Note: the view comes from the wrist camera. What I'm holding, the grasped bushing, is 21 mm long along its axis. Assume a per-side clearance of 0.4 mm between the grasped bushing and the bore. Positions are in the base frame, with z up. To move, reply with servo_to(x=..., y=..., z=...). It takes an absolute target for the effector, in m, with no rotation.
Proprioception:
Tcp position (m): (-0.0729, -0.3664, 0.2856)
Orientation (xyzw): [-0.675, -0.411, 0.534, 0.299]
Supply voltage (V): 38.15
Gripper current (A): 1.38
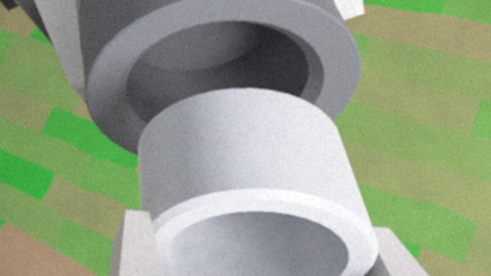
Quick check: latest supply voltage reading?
38.15 V
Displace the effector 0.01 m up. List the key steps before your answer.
Now at (-0.0729, -0.3664, 0.2856)
Move by (0.0000, 0.0000, 0.0100)
x: -0.0729 + 0.0000 = -0.0729
y: -0.3664 + 0.0000 = -0.3664
z: 0.2856 + 0.0100 = 0.2956
Answer: servo_to(x=-0.0729, y=-0.3664, z=0.2956)
